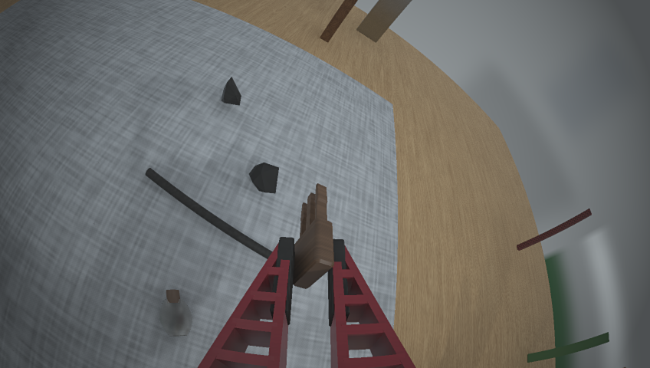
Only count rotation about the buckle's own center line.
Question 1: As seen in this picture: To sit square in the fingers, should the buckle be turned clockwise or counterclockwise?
counterclockwise
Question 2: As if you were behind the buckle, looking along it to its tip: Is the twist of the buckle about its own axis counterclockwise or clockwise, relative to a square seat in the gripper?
clockwise
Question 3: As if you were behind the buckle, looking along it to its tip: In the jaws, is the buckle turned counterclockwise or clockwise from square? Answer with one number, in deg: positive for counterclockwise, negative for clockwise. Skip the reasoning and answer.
-27
